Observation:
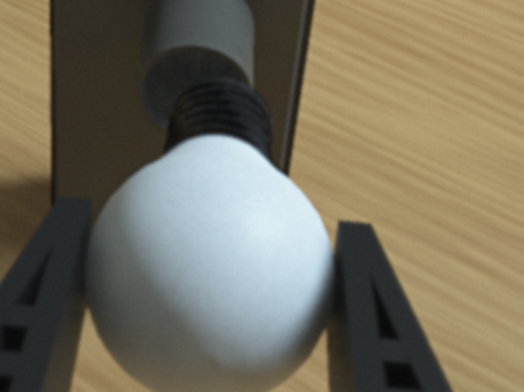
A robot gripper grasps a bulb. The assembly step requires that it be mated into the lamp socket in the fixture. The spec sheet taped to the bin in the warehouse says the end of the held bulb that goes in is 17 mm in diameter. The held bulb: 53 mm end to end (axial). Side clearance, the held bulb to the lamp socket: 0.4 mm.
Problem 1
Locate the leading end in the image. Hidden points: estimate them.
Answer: [220, 119]
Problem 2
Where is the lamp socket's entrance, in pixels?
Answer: [192, 94]
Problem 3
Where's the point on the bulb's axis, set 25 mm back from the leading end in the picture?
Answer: [213, 217]
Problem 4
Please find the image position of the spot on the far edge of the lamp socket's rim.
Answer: [190, 135]
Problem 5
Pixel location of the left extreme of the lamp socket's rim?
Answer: [141, 91]
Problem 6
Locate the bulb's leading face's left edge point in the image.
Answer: [173, 115]
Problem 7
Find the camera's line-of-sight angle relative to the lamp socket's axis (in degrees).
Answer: 36
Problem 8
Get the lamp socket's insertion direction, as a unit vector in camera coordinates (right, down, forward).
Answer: [0.09, -0.55, 0.83]
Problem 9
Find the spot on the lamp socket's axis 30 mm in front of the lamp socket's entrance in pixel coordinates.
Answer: [181, 213]
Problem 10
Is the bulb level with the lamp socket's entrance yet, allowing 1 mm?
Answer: No
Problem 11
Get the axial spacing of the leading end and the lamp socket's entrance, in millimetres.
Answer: 9.8
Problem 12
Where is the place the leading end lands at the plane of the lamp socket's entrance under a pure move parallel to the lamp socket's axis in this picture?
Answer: [222, 84]
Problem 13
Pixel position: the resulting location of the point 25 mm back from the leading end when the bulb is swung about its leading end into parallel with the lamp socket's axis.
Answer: [214, 225]
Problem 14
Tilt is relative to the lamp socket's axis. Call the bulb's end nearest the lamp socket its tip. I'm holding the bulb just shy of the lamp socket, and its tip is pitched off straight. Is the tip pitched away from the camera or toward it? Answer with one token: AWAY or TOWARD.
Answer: AWAY
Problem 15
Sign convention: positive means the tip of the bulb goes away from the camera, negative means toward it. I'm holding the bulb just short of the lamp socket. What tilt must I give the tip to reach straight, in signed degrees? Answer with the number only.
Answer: -3
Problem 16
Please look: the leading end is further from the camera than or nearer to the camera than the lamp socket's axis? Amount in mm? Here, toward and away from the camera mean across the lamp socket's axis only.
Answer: 2.6 mm nearer
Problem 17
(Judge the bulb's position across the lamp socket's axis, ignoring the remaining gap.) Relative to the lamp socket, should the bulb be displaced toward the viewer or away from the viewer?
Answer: Away from the viewer
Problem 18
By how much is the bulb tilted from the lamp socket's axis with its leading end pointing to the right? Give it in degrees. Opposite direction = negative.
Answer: +1
